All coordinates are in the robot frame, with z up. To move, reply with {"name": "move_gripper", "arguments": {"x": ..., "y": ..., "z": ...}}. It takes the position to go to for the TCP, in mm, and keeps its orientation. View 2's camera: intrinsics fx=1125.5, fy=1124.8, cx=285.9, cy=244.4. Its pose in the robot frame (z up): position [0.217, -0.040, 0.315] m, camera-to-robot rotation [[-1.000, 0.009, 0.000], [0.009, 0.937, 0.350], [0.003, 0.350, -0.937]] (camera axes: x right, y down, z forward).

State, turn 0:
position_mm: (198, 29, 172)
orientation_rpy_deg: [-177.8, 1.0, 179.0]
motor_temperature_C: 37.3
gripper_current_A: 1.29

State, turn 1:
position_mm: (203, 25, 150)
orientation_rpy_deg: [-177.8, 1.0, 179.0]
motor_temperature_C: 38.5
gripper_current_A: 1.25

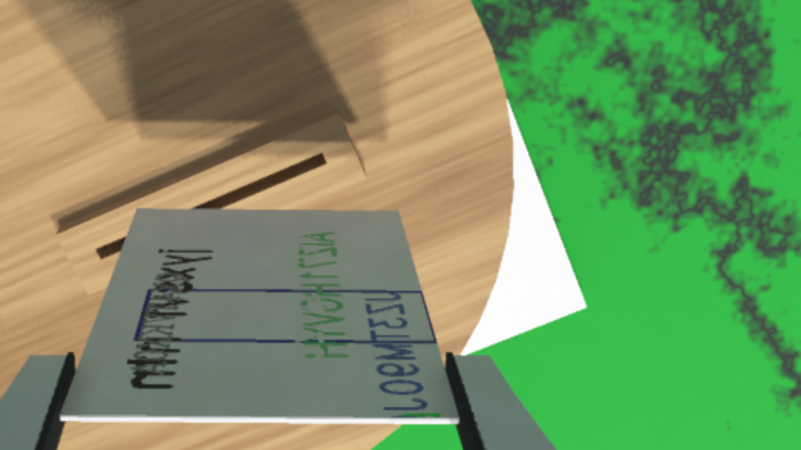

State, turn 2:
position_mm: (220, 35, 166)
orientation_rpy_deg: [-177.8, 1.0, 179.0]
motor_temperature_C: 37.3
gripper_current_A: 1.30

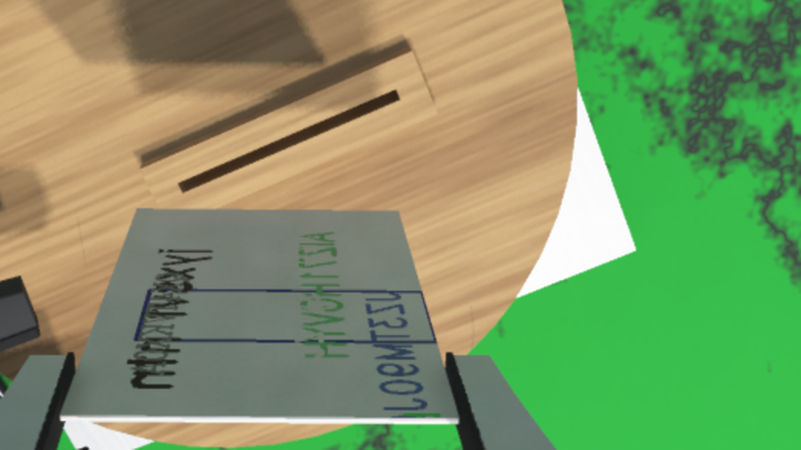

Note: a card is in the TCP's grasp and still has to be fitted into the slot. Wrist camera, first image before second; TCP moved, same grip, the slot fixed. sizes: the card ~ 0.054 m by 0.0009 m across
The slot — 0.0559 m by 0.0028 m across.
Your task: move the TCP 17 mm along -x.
{"name": "move_gripper", "arguments": {"x": 203, "y": 35, "z": 166}}
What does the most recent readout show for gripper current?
1.30 A
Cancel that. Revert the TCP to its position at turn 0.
{"name": "move_gripper", "arguments": {"x": 198, "y": 29, "z": 172}}
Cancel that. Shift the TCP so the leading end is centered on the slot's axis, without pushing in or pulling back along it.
{"name": "move_gripper", "arguments": {"x": 216, "y": 30, "z": 166}}
